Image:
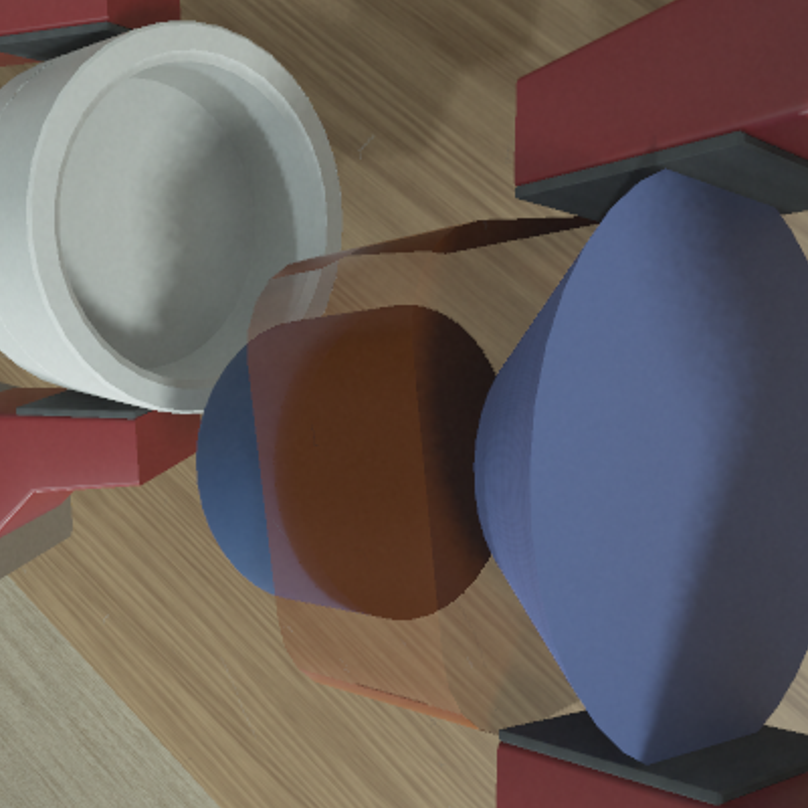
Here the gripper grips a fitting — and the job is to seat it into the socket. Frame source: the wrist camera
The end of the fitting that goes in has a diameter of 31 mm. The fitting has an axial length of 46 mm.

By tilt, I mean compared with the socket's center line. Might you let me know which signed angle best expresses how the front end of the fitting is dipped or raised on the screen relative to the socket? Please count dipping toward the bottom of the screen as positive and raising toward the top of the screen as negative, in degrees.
+9.0°
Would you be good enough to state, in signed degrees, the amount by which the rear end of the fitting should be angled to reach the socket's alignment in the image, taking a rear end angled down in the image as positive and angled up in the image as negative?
+9.0°
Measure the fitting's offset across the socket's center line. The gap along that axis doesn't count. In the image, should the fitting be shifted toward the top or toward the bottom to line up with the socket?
Toward the top
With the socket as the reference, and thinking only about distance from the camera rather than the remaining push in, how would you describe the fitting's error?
Further from the camera than the target
